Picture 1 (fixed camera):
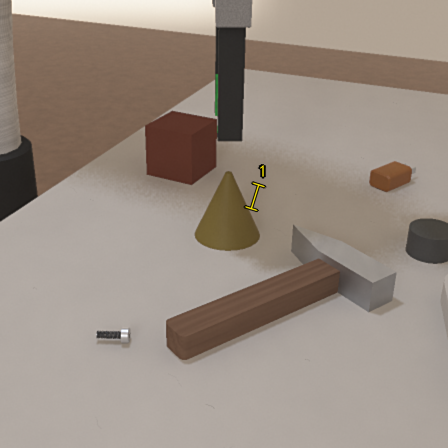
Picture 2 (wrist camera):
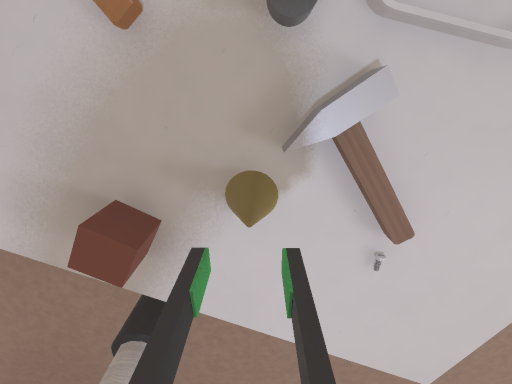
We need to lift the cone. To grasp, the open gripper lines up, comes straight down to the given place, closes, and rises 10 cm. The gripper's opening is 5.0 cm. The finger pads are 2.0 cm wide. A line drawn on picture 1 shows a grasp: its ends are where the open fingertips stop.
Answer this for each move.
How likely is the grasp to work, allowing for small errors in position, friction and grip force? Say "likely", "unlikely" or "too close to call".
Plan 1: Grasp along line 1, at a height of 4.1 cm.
unlikely
